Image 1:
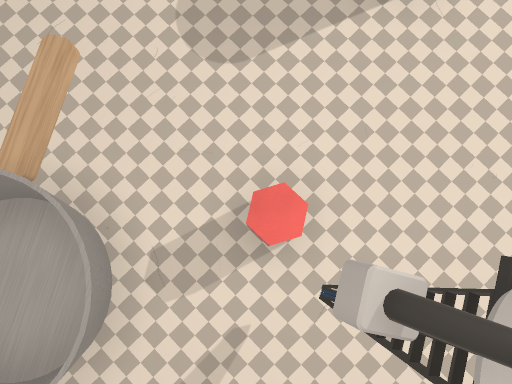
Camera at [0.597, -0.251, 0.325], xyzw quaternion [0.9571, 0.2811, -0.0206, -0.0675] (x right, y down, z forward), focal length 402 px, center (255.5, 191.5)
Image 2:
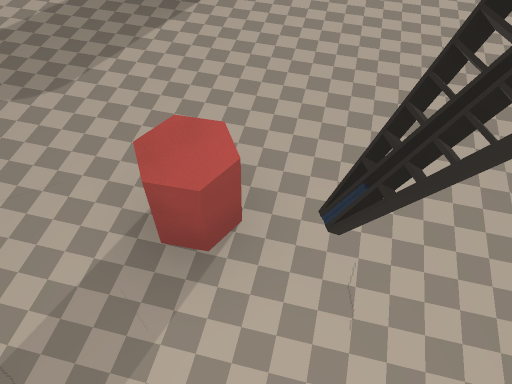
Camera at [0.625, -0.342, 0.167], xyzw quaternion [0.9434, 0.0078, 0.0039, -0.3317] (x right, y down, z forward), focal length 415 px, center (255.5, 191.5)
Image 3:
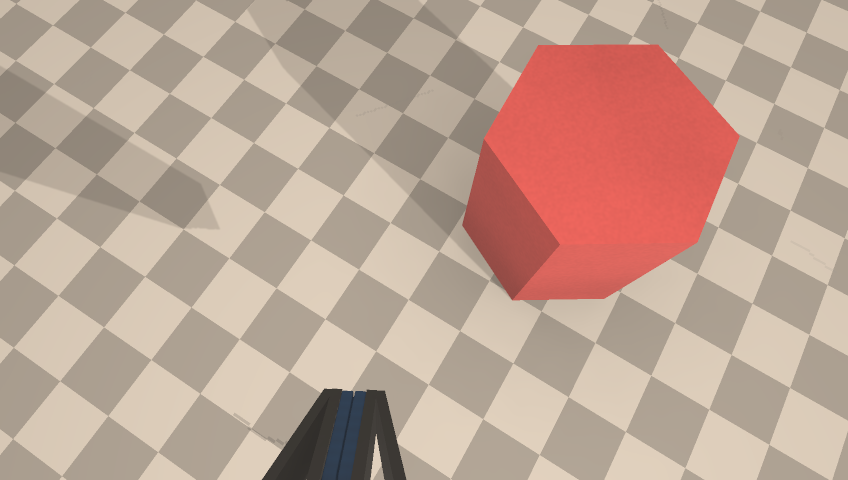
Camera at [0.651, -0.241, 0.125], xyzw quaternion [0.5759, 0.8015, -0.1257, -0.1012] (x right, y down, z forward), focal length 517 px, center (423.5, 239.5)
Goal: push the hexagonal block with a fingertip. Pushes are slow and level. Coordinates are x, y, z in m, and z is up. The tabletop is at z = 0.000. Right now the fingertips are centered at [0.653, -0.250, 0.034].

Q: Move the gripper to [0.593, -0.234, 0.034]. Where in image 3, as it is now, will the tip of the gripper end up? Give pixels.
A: [537, 133]

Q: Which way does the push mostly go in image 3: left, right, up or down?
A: up

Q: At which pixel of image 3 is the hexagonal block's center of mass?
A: [575, 188]

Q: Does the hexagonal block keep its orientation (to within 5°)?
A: No

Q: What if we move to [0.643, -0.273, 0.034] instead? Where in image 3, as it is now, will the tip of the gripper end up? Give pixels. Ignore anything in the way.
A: [258, 306]
